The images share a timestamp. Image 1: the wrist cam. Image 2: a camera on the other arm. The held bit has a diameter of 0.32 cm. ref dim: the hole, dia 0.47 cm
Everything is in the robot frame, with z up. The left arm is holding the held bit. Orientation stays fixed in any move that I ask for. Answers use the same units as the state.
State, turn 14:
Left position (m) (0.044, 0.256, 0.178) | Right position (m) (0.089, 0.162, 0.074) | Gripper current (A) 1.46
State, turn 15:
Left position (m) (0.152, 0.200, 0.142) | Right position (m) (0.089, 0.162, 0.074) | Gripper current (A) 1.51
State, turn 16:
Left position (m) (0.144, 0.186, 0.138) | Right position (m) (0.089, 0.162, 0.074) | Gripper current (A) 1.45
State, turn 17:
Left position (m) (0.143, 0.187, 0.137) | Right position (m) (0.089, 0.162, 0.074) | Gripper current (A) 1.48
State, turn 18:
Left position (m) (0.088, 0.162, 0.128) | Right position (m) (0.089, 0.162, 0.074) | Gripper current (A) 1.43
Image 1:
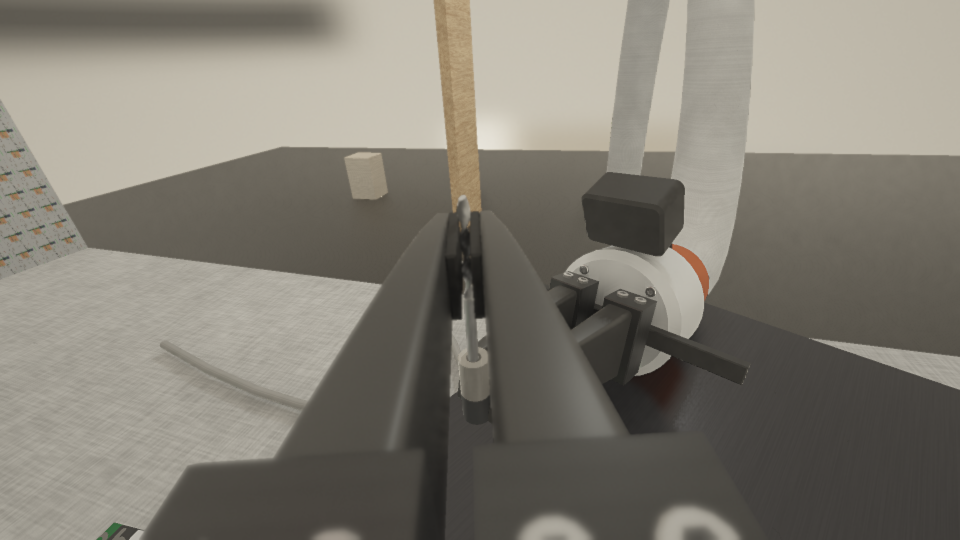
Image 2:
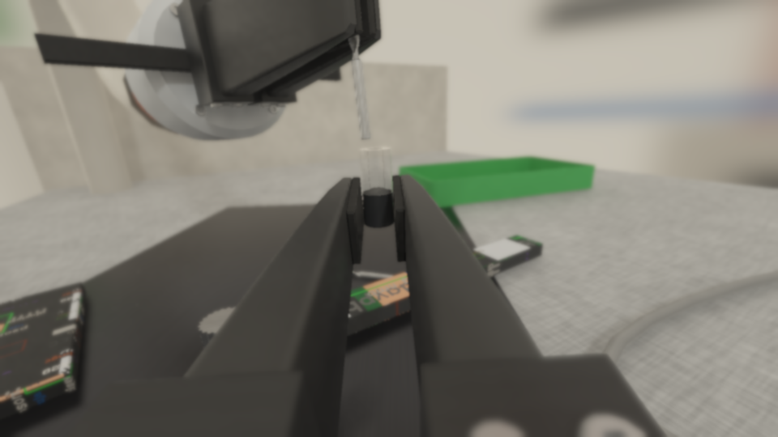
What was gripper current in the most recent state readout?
1.43 A
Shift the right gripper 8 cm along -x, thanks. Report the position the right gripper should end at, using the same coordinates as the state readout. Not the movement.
(0.009, 0.162, 0.074)
